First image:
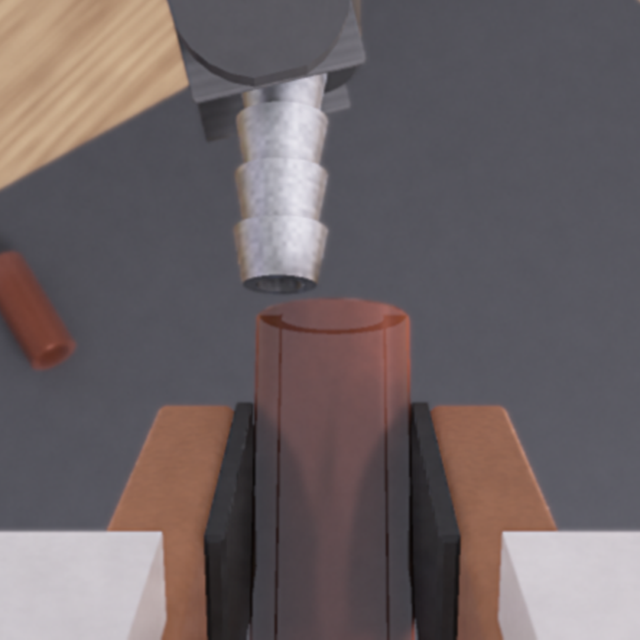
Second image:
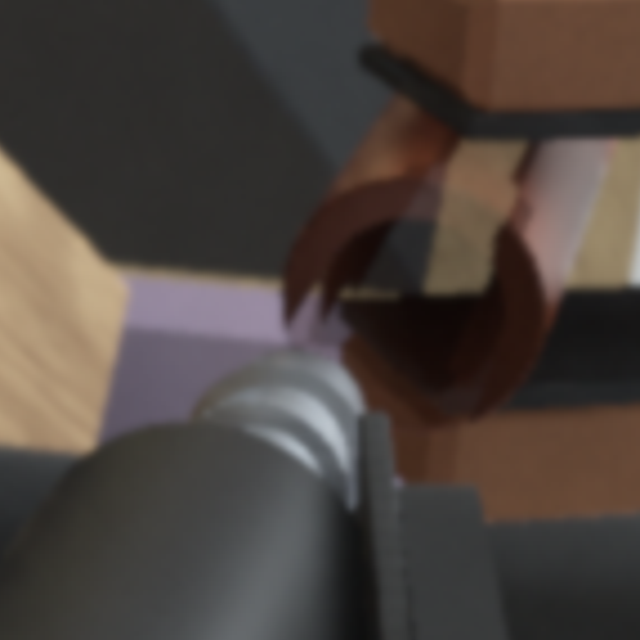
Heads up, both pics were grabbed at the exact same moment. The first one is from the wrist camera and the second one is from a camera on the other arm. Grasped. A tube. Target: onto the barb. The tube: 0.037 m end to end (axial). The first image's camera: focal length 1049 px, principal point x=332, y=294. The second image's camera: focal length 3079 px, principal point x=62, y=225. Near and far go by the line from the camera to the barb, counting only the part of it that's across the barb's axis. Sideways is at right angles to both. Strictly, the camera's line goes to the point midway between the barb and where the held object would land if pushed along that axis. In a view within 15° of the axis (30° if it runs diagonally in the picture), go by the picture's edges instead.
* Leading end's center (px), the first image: x=332, y=317
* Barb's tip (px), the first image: x=279, y=285
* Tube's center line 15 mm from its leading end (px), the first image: x=332, y=469
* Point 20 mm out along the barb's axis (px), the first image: x=277, y=477
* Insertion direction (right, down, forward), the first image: [0.00, -0.97, 0.26]
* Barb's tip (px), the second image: x=295, y=416
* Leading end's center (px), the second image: x=411, y=307
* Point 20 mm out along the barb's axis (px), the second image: x=352, y=309
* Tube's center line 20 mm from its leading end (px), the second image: x=459, y=213
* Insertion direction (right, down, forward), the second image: [-0.25, 0.27, -0.93]
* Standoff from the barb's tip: 4.8 mm
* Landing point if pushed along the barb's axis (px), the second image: x=399, y=333
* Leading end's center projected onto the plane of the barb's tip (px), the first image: x=332, y=270
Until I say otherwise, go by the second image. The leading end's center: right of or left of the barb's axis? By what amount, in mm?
Right, 3.0 mm
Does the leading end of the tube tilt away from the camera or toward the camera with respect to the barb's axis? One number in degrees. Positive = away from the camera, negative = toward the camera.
0
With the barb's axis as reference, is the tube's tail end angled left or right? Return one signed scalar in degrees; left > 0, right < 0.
-1
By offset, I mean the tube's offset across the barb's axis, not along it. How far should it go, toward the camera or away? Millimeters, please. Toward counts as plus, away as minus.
-7.1 mm
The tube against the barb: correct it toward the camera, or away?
away
